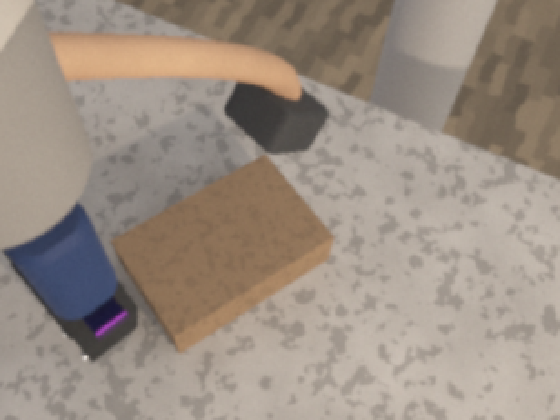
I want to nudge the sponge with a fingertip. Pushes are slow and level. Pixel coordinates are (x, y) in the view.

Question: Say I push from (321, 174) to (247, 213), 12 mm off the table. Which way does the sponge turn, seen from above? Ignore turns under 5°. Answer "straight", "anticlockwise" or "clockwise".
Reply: anticlockwise
